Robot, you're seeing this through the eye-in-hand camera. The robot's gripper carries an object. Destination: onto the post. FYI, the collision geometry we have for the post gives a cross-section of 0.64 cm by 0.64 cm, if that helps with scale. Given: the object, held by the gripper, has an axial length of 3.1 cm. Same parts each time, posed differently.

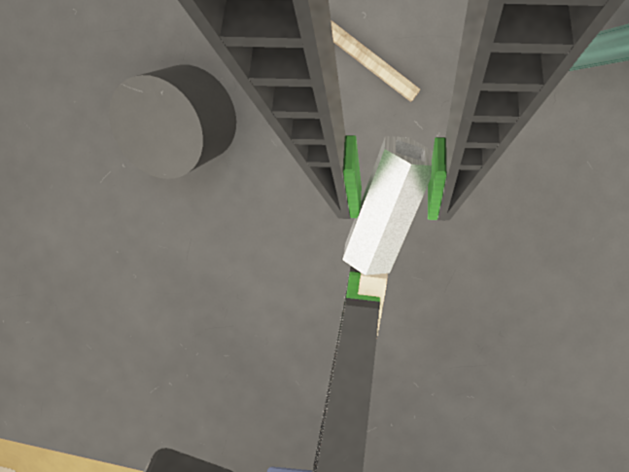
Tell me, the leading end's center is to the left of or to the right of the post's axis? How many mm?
2.4 mm left
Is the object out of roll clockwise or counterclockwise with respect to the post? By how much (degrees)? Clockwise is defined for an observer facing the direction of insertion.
0°
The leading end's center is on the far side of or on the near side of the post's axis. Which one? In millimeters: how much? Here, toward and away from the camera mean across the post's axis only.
0.2 mm to the near side
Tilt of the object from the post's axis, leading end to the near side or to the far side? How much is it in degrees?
0°

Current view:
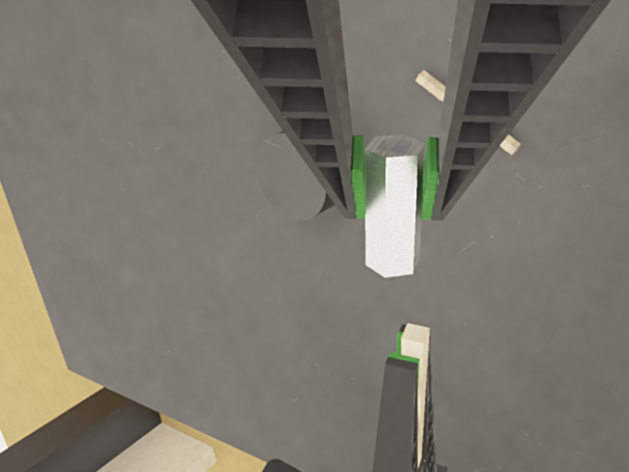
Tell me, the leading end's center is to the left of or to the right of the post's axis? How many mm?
6.4 mm left
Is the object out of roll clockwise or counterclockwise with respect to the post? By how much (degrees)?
0°
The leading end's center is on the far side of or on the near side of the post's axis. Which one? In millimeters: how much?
3.1 mm to the near side
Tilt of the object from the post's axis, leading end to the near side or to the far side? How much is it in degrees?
0°

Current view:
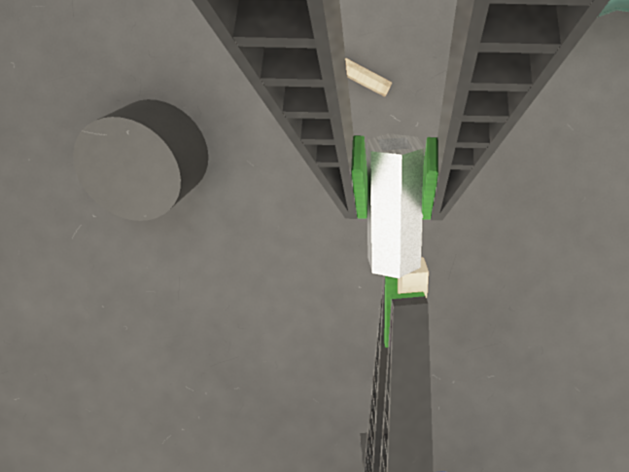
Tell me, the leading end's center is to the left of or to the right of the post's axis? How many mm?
4.8 mm left
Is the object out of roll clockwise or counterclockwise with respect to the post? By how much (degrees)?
3° counterclockwise
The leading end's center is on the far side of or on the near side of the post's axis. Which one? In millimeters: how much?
0.0 mm
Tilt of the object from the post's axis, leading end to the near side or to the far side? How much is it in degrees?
2° to the near side
